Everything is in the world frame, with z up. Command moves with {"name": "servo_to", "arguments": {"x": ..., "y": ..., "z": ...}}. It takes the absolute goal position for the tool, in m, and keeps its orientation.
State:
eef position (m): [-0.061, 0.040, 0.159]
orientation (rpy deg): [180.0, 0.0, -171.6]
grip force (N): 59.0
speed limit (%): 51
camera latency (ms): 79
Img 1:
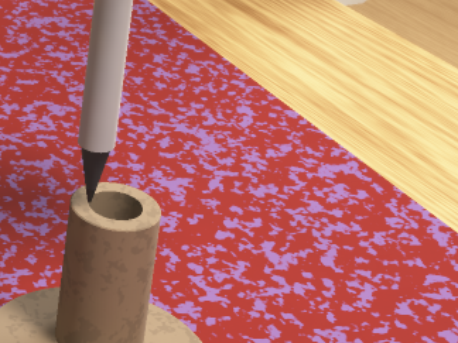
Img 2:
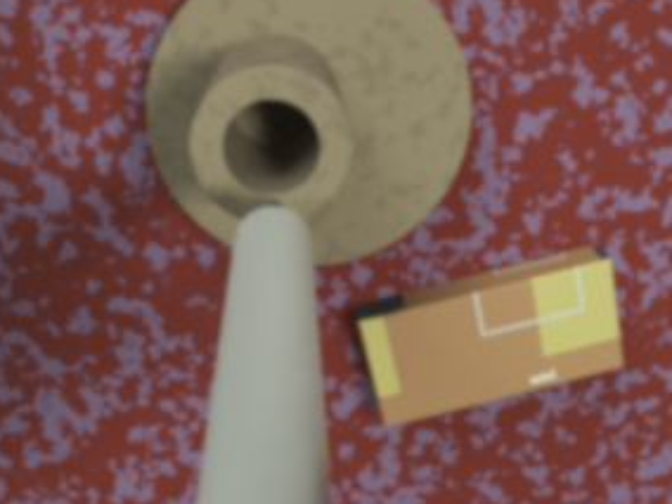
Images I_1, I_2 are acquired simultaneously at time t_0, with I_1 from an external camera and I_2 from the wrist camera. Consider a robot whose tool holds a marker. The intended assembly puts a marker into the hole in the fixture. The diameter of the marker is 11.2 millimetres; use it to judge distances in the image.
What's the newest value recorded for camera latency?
79 ms
